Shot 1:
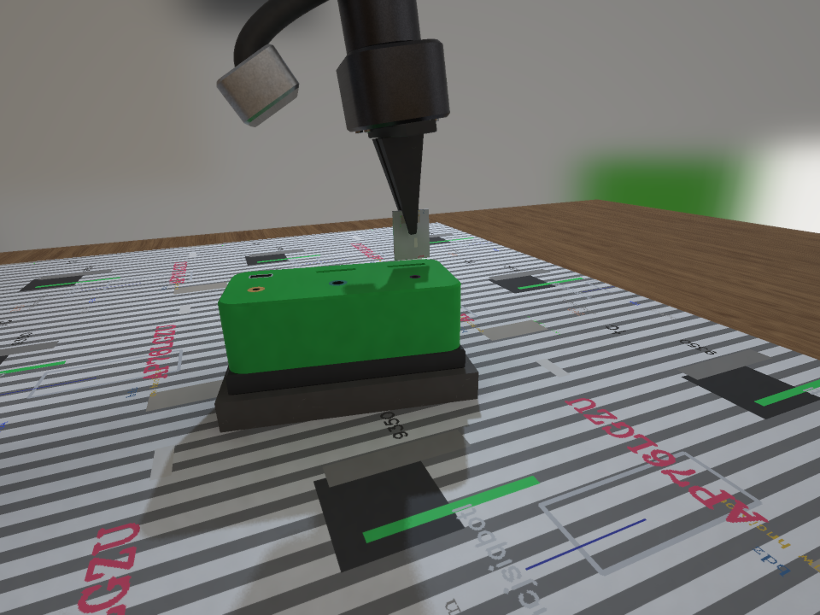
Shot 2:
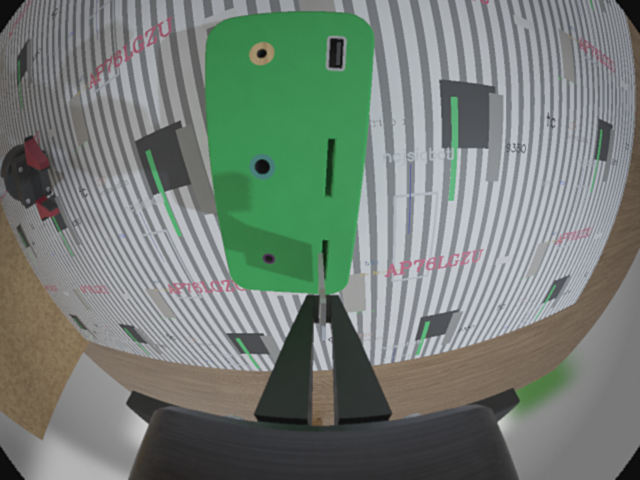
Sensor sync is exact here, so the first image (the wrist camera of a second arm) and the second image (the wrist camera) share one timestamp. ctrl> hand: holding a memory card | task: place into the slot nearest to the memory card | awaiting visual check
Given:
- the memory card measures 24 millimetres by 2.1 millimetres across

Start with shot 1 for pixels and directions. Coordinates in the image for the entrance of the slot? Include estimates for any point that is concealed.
(406, 265)

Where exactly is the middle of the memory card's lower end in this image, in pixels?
(412, 258)

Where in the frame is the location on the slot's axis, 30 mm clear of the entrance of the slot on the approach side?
(405, 220)

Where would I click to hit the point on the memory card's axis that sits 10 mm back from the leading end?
(411, 243)

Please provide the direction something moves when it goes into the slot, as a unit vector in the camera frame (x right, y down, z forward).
[0.02, 0.94, 0.35]

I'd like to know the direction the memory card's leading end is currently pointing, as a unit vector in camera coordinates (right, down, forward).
[0.03, 0.95, 0.31]

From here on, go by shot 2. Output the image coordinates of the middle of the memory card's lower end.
(320, 272)

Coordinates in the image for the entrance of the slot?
(323, 261)

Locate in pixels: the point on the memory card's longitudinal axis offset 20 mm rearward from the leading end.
(322, 302)

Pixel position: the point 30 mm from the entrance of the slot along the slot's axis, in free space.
(324, 306)

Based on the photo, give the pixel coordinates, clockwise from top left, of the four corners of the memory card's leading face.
(317, 253), (322, 252), (322, 289), (318, 290)

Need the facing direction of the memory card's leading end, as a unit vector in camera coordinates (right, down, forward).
[-0.04, -0.53, 0.85]

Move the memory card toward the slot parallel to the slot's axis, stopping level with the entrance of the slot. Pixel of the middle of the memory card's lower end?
(320, 266)

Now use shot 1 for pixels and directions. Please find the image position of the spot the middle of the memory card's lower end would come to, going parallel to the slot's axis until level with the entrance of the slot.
(412, 265)

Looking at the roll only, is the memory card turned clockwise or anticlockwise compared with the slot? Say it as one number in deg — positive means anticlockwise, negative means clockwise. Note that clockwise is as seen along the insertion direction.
3.1

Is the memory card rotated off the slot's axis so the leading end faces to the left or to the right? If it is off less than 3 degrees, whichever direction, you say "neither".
neither
